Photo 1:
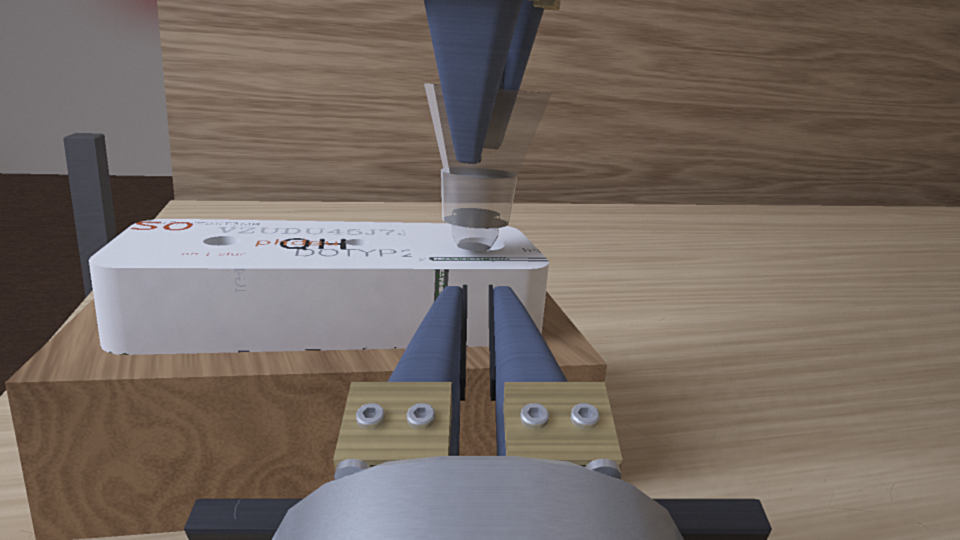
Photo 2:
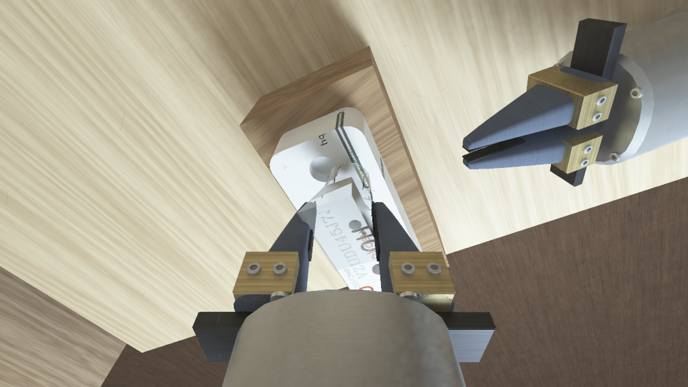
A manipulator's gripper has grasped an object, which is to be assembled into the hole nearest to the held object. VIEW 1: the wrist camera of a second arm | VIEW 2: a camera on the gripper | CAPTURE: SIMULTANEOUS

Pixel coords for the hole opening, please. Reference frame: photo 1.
[481, 243]

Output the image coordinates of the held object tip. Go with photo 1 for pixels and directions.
[473, 246]

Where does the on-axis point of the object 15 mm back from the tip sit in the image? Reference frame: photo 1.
[477, 203]

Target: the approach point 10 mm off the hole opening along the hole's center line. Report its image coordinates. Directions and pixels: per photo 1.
[483, 217]

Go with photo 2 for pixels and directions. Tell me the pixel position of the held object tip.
[350, 172]

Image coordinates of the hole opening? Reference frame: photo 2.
[323, 169]

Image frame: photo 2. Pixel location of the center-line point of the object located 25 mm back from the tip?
[347, 198]

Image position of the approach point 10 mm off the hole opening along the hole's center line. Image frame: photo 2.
[322, 179]

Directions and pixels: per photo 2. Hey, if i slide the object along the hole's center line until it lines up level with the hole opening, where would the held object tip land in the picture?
[350, 169]

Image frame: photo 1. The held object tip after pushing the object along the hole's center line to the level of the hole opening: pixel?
[473, 254]

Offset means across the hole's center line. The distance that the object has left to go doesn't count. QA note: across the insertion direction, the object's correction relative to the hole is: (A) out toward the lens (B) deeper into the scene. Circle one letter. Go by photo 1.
B

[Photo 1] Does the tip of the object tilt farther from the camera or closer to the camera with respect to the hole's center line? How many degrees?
2 degrees closer

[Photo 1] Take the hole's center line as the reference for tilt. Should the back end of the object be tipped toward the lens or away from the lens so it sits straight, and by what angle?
Toward the lens, 2°
